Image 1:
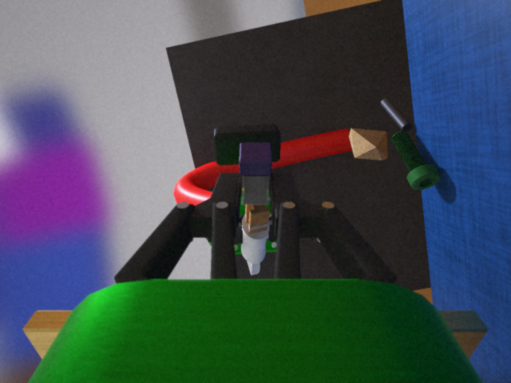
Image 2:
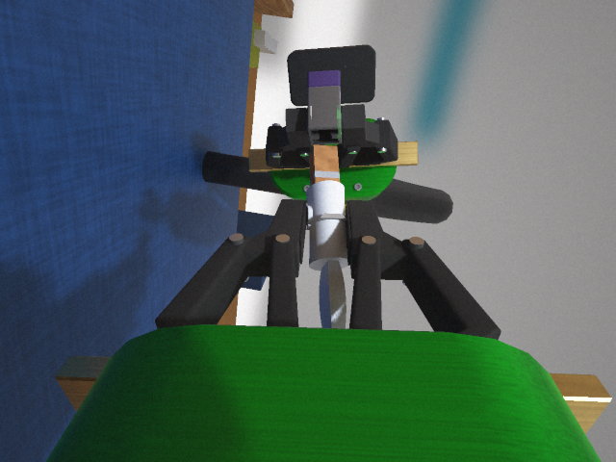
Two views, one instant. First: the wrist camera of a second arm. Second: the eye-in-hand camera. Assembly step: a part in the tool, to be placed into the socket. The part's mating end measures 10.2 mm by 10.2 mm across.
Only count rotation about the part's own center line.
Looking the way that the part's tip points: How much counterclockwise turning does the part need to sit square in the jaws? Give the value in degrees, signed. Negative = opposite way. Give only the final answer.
+13
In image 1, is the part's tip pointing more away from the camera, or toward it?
Toward
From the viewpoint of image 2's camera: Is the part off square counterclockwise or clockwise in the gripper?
Clockwise
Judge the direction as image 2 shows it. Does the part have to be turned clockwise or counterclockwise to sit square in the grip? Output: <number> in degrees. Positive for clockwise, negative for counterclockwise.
-13
